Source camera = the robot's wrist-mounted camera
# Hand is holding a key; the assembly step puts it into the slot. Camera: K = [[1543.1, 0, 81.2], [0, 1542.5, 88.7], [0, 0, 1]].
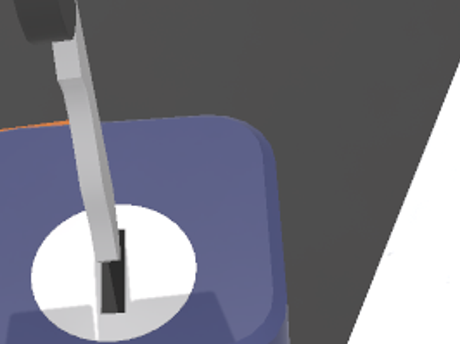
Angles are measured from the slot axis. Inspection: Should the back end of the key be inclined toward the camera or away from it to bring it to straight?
The back end should be inclined 6.9° toward the camera.
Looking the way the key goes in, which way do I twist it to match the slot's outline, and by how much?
Clockwise, 3.5°
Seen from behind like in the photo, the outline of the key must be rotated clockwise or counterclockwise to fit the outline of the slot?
clockwise
